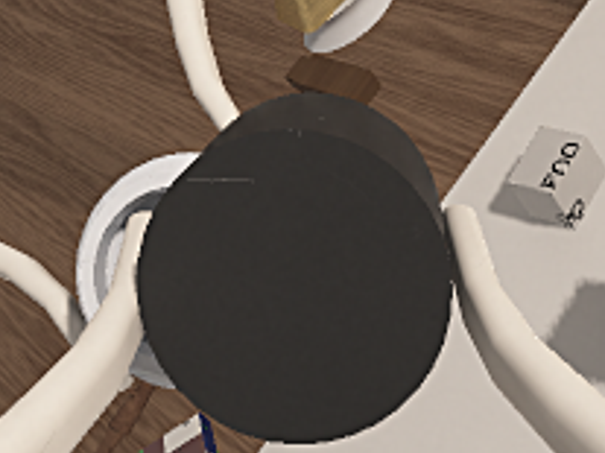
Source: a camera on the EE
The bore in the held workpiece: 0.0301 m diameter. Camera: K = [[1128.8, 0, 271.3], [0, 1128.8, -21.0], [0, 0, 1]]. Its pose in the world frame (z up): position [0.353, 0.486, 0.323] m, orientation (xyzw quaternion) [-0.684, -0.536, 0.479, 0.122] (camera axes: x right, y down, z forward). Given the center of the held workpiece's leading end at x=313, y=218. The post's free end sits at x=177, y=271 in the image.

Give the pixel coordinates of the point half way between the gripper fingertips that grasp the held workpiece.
x=301, y=226

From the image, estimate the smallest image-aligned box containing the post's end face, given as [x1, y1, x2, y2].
[79, 171, 276, 375]

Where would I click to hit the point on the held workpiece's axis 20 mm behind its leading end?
x=300, y=259

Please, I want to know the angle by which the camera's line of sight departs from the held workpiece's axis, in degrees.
14.1

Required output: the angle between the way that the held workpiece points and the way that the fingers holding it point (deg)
16.3

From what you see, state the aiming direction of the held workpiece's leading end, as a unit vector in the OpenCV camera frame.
[0.11, -0.03, 0.99]

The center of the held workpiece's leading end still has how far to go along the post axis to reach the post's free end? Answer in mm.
Can't tell exactly from nearly end-on: probably 0 to 16 mm. A look from the side would settle it.

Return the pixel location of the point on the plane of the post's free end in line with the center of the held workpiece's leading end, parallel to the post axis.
x=314, y=219

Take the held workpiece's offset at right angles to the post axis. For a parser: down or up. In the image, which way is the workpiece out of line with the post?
up

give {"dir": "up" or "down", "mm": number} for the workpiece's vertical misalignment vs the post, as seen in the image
{"dir": "up", "mm": 7}

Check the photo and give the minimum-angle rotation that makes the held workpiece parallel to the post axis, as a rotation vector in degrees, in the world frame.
[-2, -11, 9]

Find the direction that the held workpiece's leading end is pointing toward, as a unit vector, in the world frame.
[-0.80, -0.24, -0.55]

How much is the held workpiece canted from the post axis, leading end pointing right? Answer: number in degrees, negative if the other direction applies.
3.0

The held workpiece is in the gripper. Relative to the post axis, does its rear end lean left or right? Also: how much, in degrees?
3.0° left

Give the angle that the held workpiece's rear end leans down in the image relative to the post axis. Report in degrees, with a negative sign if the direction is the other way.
14.1

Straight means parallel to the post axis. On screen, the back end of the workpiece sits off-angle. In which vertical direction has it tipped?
Down

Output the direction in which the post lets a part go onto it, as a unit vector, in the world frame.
[-0.63, -0.37, -0.68]

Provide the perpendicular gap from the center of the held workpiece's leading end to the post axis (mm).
21
